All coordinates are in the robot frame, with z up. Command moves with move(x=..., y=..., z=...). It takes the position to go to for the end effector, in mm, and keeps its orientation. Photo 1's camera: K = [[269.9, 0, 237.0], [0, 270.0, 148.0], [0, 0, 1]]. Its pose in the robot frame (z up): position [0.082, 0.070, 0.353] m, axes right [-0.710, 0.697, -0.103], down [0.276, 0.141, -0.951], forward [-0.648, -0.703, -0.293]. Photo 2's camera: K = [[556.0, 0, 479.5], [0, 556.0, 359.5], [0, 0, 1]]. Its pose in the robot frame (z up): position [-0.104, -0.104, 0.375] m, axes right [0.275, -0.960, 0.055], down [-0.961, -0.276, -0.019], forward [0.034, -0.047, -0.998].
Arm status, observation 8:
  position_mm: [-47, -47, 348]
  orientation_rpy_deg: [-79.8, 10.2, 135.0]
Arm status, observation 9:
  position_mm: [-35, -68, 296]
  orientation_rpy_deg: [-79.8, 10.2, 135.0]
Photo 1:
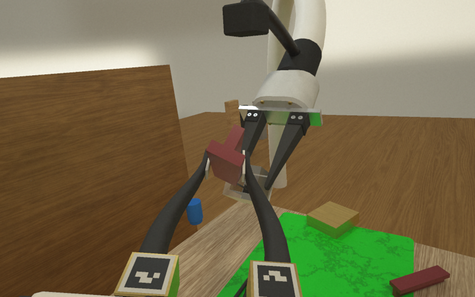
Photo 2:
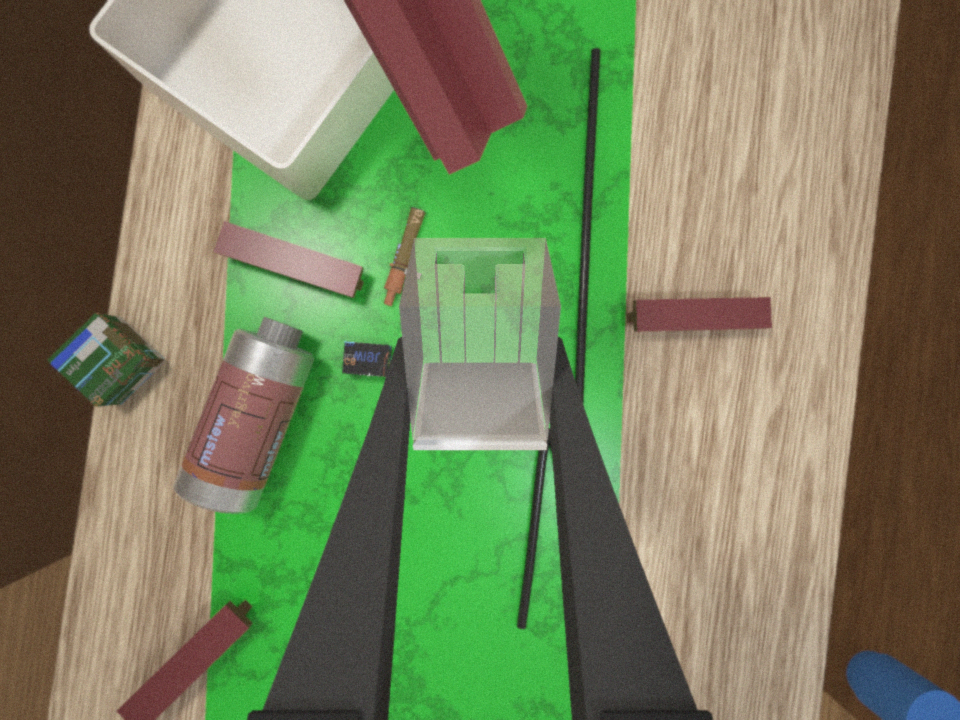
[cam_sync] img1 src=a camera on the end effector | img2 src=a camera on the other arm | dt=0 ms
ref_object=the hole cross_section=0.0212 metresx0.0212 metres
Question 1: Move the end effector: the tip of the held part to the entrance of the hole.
move(x=-54, y=-76, z=277)
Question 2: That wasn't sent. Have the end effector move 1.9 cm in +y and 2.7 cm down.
move(x=-35, y=-49, z=269)
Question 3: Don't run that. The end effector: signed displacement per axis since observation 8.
[12, -21, -52]
